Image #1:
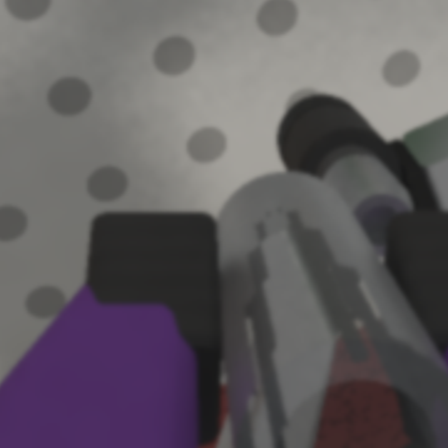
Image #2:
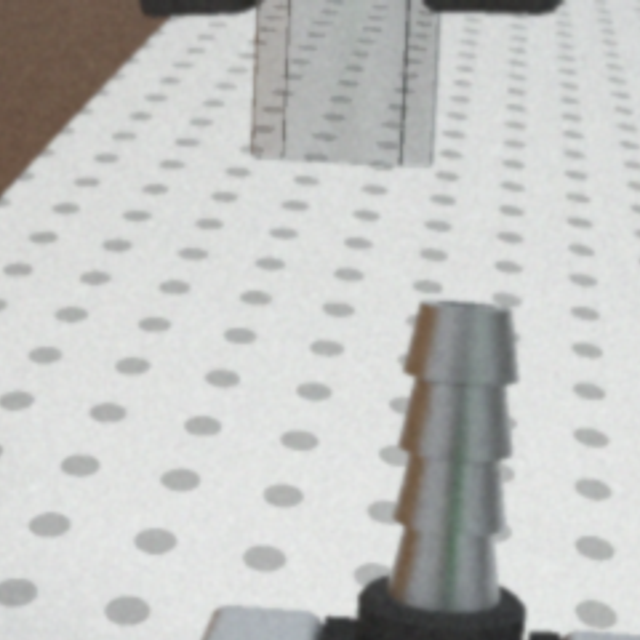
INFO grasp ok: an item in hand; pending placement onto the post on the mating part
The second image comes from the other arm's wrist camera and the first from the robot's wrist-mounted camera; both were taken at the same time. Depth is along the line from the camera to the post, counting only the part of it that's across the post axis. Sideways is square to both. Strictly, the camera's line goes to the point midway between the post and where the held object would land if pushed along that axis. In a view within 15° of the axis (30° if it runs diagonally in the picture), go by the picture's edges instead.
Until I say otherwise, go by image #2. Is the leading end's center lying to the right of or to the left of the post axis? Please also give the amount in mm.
9 mm left
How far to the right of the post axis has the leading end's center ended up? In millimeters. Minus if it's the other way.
-9
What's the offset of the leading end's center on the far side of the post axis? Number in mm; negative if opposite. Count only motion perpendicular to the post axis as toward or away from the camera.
5
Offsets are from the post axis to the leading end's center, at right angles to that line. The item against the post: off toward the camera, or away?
away
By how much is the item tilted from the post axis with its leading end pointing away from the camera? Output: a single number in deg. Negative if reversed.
0.0
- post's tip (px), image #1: [381, 225]
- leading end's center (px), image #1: [284, 242]
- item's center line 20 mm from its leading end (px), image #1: [308, 313]
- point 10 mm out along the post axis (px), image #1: [400, 253]
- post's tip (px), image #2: [466, 305]
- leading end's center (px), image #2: [341, 163]
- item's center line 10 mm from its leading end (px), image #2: [348, 29]
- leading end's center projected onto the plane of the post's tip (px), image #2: [335, 290]
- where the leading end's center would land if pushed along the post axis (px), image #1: [275, 216]
